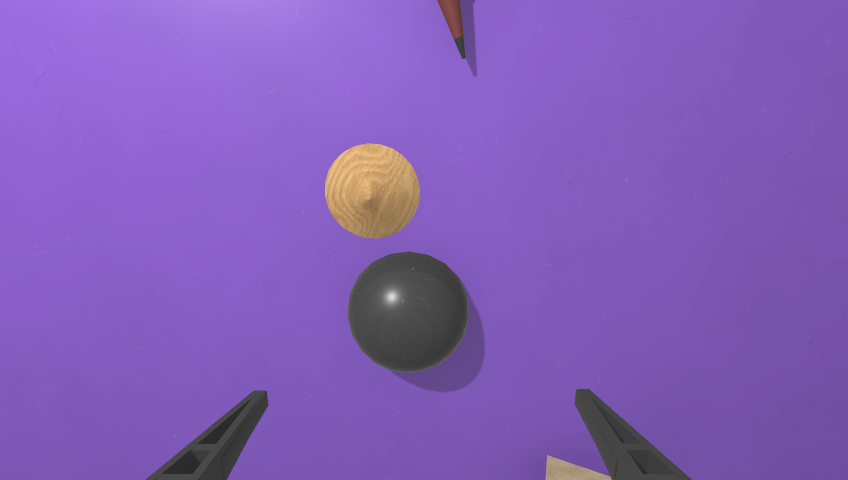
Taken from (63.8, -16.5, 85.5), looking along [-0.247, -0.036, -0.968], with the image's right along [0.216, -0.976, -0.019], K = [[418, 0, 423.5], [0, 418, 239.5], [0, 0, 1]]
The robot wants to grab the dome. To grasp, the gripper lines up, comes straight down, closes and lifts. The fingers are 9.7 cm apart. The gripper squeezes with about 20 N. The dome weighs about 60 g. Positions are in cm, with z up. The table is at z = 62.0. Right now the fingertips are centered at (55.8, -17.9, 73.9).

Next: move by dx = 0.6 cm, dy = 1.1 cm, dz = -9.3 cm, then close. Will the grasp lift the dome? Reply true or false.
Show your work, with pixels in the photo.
Open fingertips: (315, 276) and (499, 274)
Their height above the table: 2.6 cm
Way in: clear.
Between the pads: nothing. They close 0.3 cm short of it.
Answer: false

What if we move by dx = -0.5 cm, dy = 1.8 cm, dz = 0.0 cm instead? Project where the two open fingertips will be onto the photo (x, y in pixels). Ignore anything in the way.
(210, 399) and (515, 398)
